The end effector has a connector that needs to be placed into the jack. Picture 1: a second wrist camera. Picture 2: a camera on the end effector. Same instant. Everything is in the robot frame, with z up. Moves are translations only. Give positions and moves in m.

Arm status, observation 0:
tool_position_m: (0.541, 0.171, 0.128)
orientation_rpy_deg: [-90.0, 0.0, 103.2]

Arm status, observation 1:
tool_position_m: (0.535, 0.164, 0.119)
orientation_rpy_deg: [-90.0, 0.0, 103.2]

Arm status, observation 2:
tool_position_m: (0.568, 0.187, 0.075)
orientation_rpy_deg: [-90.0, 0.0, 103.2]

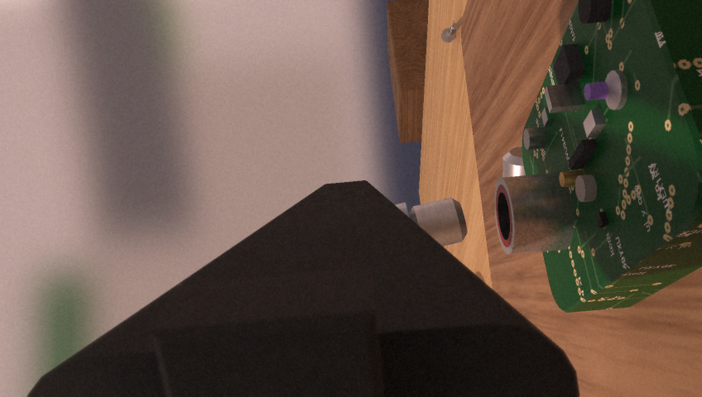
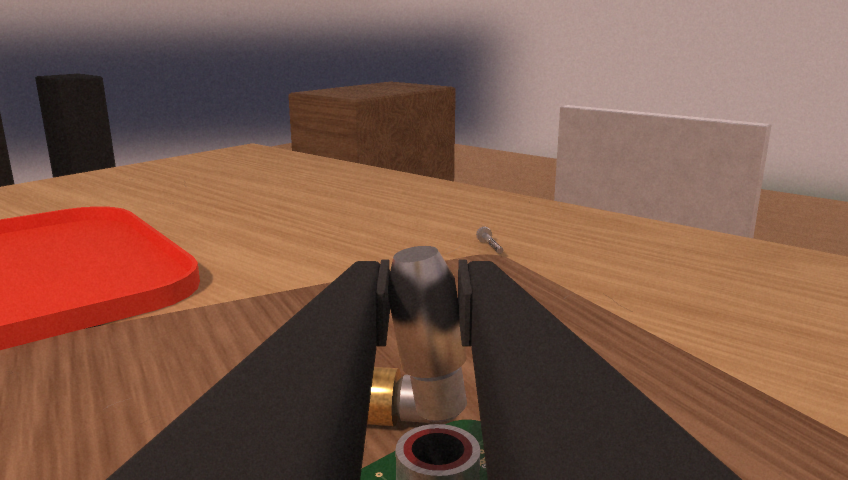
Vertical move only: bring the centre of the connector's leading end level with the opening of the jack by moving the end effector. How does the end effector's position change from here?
(0.000, 0.000, -0.011)
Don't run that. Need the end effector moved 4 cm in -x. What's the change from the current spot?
(-0.040, 0.000, 0.000)
